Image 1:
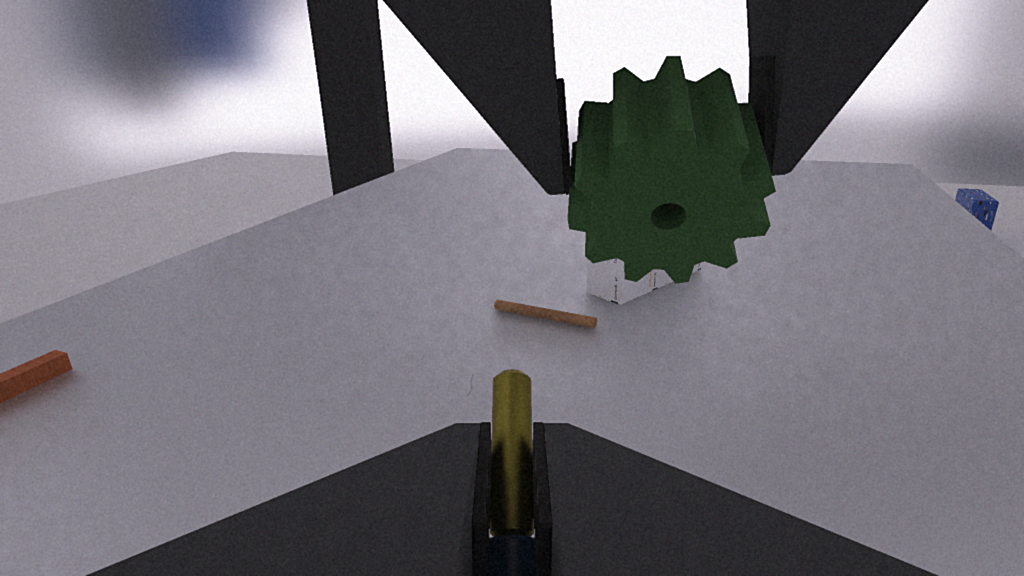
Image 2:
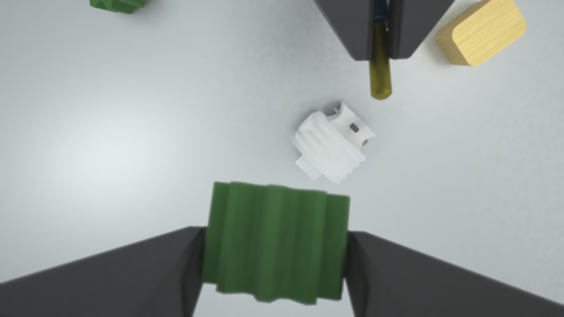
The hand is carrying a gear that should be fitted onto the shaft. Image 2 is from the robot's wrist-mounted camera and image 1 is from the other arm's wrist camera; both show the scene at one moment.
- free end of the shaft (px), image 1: (511, 374)
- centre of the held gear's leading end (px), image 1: (668, 216)
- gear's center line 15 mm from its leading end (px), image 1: (663, 165)
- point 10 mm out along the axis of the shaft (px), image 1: (511, 320)
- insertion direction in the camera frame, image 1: [0.00, 0.84, -0.55]
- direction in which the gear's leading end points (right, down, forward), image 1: [-0.10, 0.74, -0.66]
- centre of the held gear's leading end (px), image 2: (282, 190)
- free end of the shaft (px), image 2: (381, 96)
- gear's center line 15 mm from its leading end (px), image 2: (276, 248)
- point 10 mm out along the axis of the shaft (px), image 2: (383, 128)
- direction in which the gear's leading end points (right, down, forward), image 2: [0.11, -0.98, 0.16]
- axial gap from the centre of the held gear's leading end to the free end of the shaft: 29.2 mm
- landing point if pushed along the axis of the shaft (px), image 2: (285, 92)
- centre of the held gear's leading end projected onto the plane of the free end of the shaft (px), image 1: (694, 363)
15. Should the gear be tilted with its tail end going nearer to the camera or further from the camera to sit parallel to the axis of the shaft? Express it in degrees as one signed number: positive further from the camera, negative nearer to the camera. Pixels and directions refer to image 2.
-8
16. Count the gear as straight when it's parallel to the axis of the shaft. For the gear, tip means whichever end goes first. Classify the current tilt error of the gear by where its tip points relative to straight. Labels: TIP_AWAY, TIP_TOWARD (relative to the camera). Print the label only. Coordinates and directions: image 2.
TIP_TOWARD
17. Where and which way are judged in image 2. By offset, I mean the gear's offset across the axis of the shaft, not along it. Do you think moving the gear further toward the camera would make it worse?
Yes
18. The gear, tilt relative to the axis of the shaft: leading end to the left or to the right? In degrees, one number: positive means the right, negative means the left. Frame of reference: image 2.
6
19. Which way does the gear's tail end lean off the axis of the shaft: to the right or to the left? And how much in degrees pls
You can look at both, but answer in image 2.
6 deg left
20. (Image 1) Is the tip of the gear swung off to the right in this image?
No.
